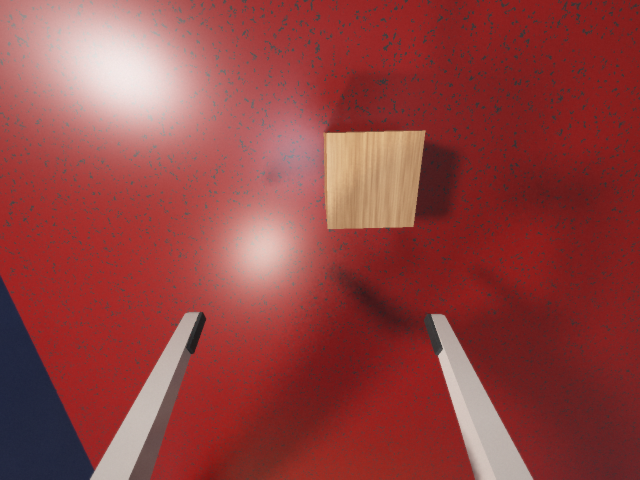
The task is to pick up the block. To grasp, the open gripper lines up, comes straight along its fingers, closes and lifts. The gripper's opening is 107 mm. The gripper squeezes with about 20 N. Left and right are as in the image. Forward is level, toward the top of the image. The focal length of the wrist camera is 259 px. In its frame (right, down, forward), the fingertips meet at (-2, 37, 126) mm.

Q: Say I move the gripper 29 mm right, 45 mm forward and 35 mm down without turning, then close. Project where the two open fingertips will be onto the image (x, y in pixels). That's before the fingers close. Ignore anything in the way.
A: (270, 204) and (466, 207)

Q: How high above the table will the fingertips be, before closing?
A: 62 mm

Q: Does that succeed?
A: Yes

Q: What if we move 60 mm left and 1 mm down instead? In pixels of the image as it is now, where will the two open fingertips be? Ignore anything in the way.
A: (81, 314) and (303, 316)

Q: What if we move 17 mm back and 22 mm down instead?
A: (225, 314) and (406, 315)
